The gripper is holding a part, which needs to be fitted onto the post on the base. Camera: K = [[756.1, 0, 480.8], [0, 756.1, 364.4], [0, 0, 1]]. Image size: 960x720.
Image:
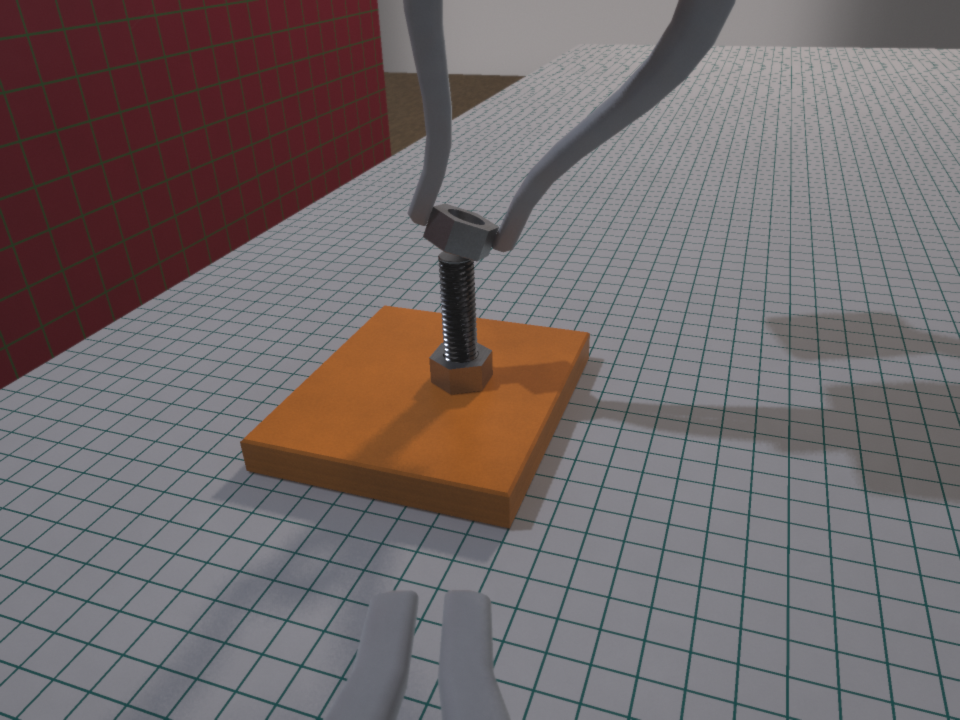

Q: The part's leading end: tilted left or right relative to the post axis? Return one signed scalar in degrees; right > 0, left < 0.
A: -22

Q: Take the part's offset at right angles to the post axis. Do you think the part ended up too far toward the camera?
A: Yes

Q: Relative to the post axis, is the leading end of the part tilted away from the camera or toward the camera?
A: Toward

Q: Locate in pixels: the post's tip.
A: (455, 254)

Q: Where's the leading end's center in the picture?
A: (455, 247)

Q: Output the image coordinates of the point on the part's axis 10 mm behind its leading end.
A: (466, 217)

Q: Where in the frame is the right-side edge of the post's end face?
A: (473, 254)

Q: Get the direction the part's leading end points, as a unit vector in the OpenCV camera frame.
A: [-0.34, 0.86, 0.37]

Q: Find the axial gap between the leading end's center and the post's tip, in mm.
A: 4

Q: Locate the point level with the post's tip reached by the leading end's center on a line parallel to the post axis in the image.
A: (456, 259)

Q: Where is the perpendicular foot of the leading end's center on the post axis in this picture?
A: (455, 242)
